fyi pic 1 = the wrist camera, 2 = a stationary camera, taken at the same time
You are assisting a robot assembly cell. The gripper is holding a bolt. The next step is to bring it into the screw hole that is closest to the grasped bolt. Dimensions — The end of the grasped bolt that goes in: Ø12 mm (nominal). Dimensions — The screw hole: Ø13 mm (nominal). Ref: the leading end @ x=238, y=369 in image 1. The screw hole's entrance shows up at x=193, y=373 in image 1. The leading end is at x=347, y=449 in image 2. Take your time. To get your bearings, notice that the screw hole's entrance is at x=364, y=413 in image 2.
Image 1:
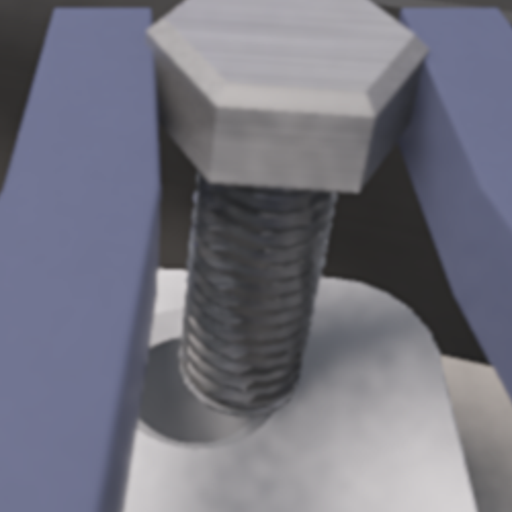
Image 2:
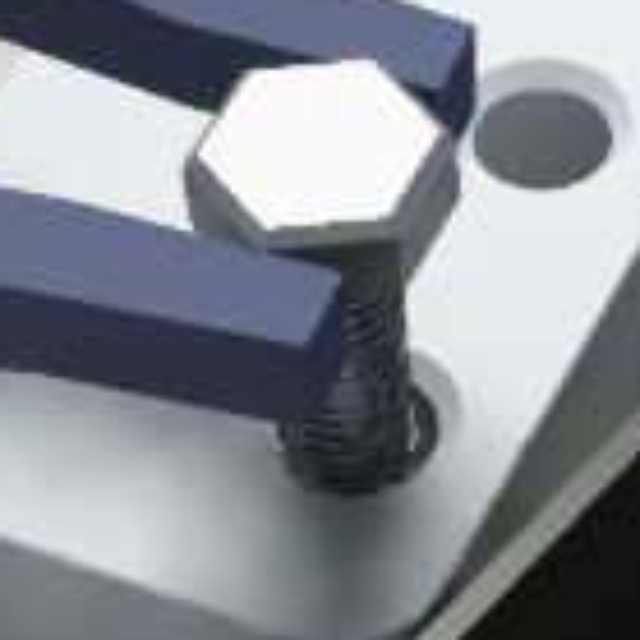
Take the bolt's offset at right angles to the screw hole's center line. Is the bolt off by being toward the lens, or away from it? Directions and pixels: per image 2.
Toward the lens, 4 mm.
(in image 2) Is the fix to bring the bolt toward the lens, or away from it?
Away from the lens, 4 mm.
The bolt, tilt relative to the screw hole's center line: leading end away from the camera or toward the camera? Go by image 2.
Away
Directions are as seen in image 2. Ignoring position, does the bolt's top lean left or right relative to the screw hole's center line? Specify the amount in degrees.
Left, 1°
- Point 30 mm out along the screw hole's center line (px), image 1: x=208, y=127
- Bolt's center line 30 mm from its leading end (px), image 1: x=275, y=122
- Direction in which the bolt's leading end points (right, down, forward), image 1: [-0.03, 0.83, 0.56]
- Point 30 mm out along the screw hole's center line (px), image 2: x=347, y=174
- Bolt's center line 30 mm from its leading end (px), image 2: x=325, y=219
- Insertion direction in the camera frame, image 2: [0.01, 0.61, 0.79]
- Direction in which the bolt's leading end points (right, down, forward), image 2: [0.02, 0.58, 0.81]
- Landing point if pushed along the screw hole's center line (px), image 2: x=347, y=451
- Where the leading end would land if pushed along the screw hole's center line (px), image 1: x=238, y=372
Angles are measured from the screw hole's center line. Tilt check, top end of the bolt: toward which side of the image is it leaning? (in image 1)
Right
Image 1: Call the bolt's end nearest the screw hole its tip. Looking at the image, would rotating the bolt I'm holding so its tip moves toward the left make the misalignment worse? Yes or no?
Yes
